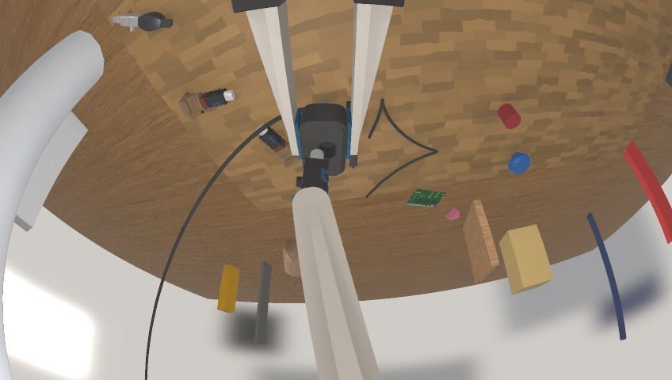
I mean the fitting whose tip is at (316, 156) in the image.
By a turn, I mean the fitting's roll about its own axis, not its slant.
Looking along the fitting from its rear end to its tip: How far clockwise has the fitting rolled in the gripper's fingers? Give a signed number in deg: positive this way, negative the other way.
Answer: 7.5
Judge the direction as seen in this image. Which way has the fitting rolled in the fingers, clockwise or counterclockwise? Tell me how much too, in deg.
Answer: 7.5° clockwise
